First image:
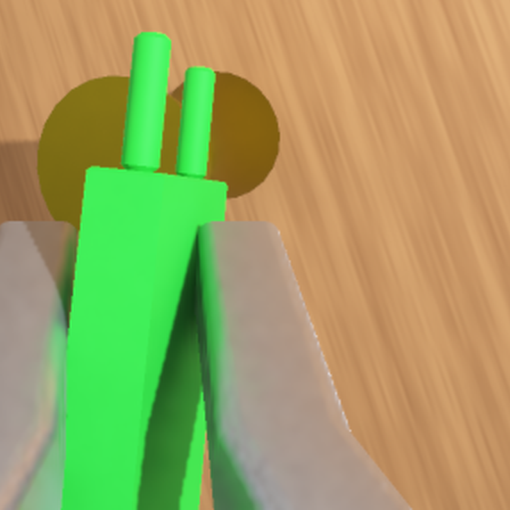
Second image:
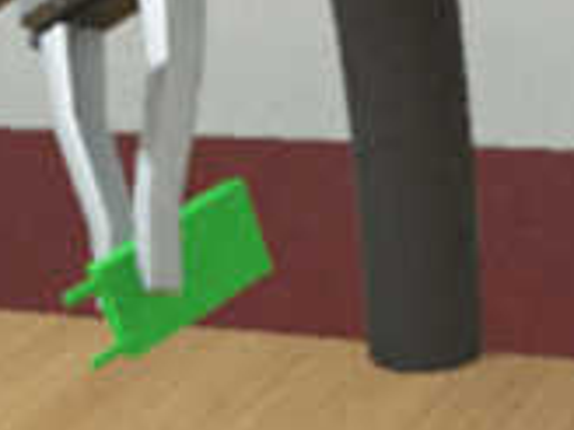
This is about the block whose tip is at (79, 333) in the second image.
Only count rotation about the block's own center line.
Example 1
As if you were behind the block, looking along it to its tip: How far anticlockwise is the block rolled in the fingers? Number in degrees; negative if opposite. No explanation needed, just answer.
16

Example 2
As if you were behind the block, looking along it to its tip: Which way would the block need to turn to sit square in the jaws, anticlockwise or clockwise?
Clockwise

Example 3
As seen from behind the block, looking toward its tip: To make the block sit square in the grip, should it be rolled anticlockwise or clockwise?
Clockwise
